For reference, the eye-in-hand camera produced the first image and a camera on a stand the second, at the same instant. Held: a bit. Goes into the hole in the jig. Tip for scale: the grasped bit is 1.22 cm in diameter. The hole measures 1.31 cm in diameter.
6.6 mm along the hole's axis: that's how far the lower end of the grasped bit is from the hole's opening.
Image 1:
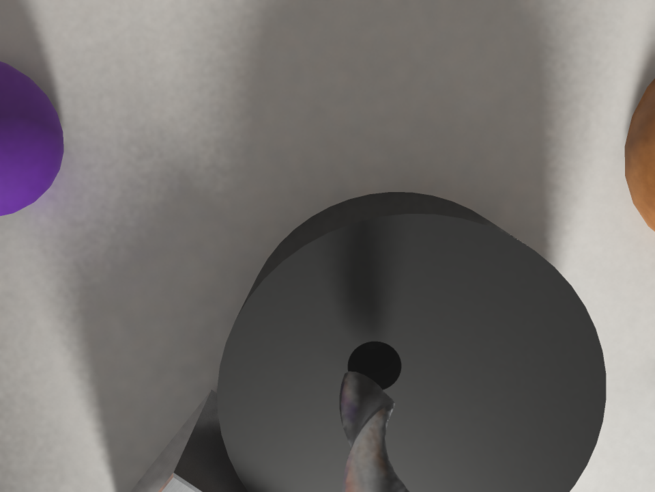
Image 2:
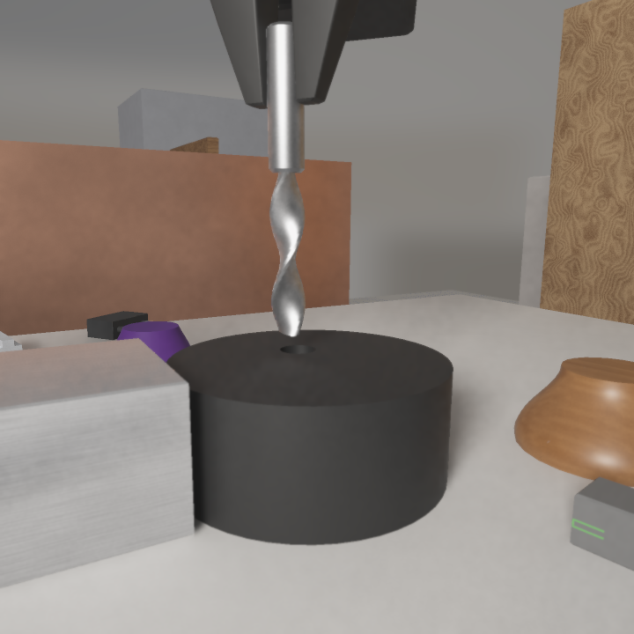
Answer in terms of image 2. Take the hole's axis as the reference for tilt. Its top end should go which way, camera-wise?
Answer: Away from the camera.
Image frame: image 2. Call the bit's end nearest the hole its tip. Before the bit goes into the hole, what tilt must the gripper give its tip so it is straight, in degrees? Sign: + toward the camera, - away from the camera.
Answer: +2°
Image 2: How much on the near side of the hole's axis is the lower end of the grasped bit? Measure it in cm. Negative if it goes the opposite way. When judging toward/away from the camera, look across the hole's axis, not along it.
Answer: 0.10
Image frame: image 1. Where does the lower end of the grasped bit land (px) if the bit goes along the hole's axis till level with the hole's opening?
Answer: (363, 375)
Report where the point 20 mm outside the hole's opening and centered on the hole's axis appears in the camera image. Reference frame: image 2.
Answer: (298, 294)
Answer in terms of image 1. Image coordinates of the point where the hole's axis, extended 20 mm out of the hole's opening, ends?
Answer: (381, 408)
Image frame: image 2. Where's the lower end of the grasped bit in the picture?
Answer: (288, 332)
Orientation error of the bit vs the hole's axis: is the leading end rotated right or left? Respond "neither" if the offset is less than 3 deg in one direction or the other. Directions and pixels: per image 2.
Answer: neither
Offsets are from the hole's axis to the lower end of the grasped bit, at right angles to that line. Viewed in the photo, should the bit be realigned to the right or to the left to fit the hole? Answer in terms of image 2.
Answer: Right
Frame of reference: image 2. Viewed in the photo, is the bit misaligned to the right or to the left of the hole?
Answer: Left
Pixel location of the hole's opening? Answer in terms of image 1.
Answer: (374, 366)
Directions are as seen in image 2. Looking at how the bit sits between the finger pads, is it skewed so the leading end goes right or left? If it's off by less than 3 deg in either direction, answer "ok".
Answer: ok
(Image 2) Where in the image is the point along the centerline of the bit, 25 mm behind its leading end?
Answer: (287, 262)
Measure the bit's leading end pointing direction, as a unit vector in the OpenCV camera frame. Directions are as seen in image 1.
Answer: [0.01, -0.25, 0.97]
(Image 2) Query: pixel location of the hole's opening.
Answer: (297, 349)
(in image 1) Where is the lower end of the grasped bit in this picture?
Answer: (365, 388)
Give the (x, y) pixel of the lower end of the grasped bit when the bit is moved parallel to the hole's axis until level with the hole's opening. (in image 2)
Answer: (288, 350)
